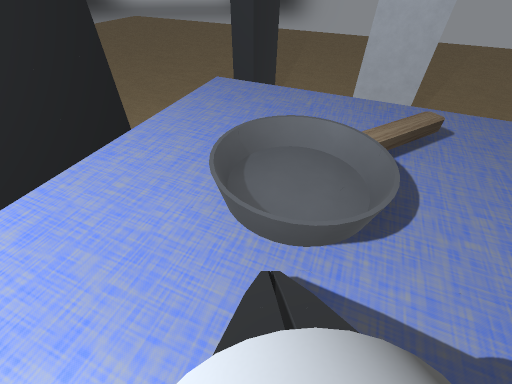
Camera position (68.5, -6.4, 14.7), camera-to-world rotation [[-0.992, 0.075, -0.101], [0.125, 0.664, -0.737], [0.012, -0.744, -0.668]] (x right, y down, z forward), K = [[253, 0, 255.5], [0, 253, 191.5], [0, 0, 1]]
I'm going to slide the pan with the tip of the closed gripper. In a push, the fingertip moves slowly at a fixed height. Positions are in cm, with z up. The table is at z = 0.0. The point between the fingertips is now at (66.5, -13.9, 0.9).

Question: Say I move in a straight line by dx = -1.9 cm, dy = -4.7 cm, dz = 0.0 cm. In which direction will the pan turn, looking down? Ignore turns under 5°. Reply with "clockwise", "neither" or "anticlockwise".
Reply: neither

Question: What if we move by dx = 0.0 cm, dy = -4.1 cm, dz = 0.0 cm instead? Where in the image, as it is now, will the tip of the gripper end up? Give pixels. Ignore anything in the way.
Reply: (260, 226)
